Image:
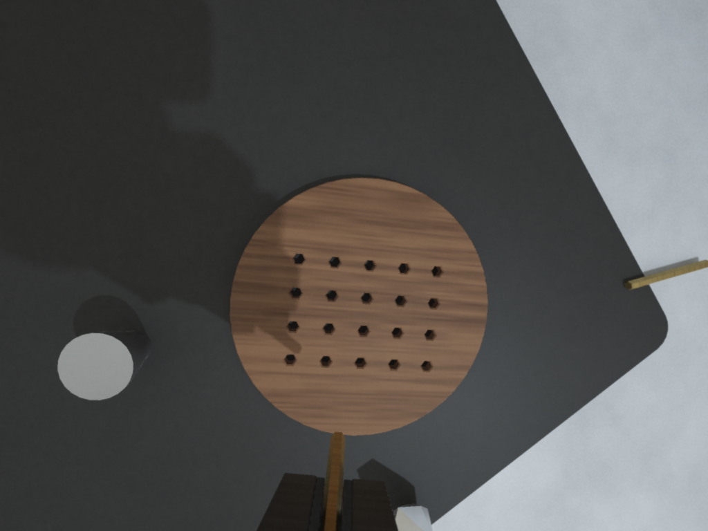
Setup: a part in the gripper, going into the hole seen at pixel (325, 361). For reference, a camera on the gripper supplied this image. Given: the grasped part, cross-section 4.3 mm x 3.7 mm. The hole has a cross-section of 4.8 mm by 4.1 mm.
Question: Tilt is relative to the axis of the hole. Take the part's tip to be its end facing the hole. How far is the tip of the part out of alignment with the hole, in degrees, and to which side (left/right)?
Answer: 7 degrees, right

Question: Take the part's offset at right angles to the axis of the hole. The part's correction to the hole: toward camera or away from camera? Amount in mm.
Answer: Toward camera, 9.8 mm.

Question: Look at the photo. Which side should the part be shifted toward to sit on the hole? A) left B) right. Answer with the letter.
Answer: A
